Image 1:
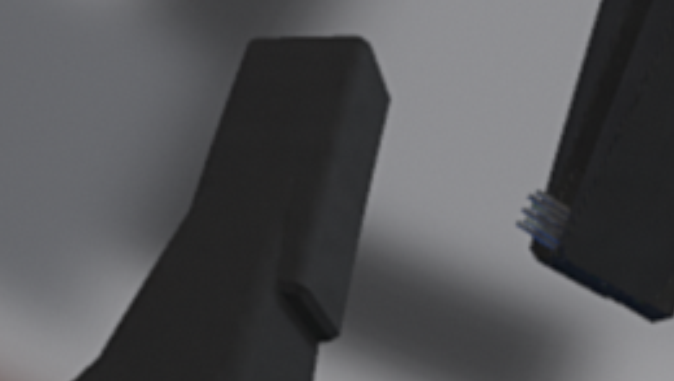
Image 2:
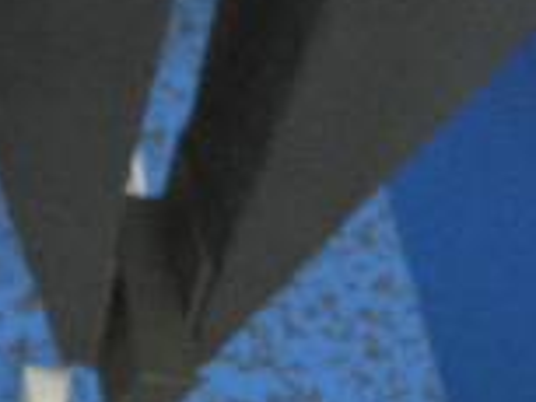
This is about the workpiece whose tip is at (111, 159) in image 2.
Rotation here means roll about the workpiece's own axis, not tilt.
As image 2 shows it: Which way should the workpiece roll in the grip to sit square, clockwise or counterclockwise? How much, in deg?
13° counterclockwise
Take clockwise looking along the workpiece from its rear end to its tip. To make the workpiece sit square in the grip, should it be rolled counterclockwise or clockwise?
counterclockwise
